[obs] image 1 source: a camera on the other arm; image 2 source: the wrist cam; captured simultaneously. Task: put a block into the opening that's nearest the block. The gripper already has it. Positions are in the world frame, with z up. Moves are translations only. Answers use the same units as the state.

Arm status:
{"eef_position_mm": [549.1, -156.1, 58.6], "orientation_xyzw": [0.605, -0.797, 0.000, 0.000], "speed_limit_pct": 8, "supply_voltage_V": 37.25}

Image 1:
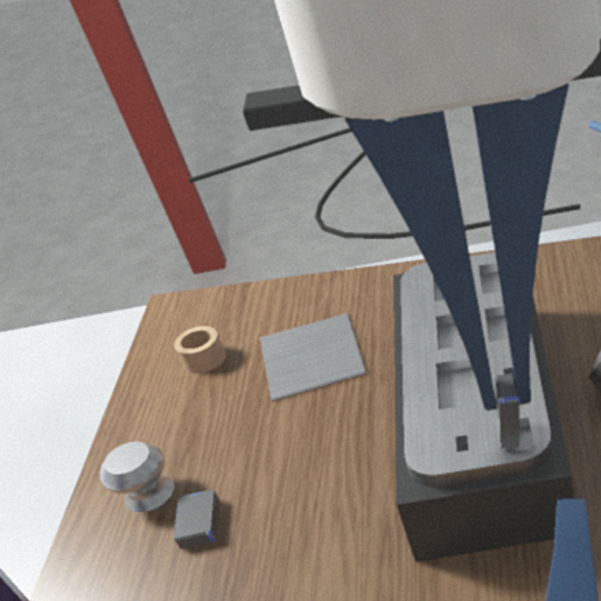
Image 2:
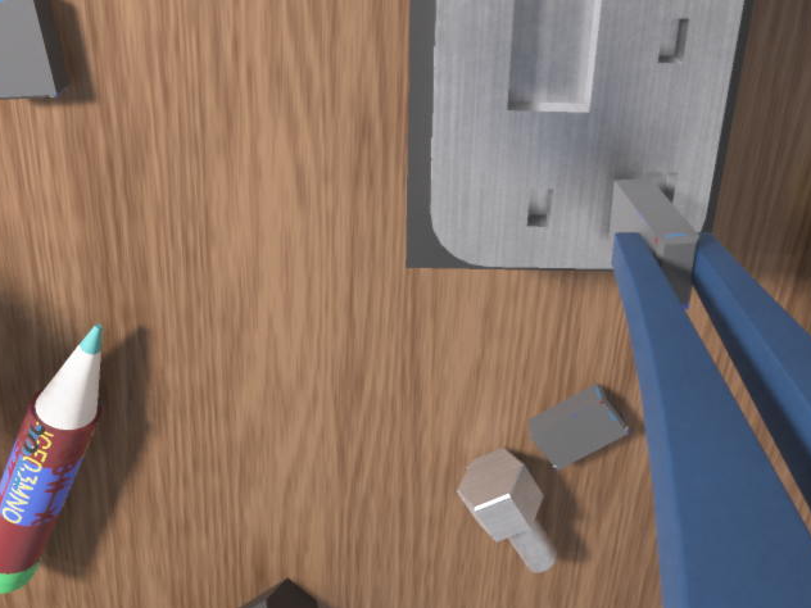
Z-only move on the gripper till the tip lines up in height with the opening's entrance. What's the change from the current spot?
[0.0, 0.0, -0.5]
